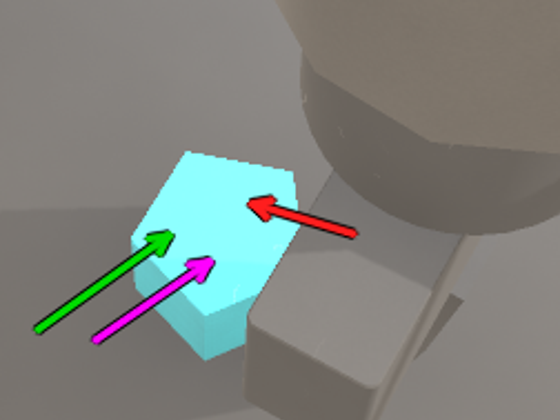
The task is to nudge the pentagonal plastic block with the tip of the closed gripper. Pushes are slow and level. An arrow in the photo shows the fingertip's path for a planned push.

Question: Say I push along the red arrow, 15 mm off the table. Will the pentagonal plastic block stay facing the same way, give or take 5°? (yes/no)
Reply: no
